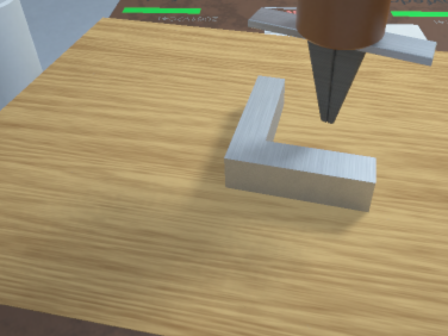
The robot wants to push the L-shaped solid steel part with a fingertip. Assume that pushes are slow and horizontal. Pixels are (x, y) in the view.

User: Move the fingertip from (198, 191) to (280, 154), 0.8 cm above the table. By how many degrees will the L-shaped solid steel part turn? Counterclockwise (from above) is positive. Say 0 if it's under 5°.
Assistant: 0
